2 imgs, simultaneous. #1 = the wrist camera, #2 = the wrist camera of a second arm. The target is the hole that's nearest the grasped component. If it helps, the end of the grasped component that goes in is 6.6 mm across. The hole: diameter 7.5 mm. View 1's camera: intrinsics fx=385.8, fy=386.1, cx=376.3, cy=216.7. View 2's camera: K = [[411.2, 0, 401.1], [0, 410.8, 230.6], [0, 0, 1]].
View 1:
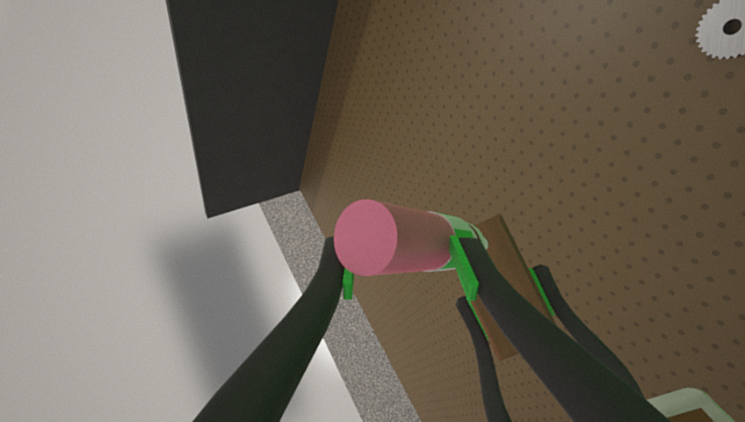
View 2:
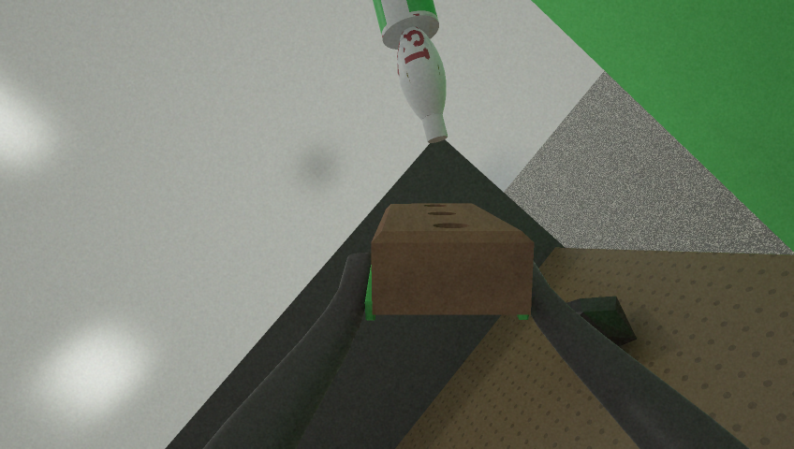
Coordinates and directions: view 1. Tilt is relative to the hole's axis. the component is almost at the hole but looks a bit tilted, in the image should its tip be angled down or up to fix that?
its tip should be angled up.
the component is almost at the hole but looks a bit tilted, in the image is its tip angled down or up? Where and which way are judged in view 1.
its tip is angled down.
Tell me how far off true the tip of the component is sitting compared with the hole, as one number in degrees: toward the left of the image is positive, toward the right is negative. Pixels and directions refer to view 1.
-17.4°
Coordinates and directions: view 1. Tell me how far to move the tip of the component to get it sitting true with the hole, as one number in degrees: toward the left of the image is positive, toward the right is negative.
17.4°
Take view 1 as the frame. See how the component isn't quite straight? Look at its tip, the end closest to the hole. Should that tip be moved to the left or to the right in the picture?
Left
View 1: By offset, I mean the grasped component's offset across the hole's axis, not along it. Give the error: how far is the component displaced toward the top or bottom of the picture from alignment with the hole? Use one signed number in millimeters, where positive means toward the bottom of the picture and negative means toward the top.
-1.4 mm
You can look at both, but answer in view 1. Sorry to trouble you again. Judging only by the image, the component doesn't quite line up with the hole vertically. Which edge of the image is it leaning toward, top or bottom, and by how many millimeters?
Top, 1.4 mm
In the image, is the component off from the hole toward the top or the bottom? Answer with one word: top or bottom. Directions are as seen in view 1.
top
